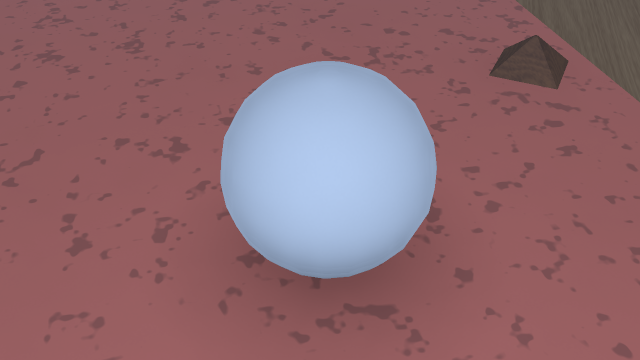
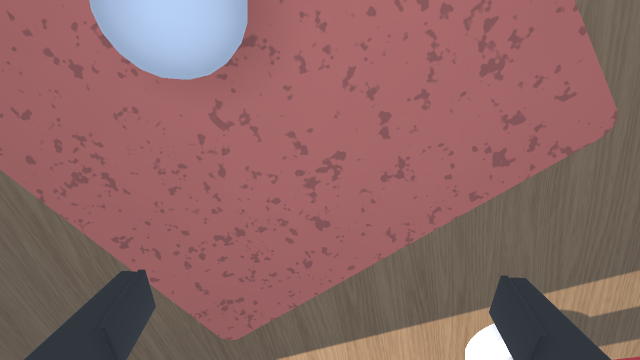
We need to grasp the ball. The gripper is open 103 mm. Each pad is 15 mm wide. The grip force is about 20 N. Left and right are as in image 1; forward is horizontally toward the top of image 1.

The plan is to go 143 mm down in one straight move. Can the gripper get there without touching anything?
Yes
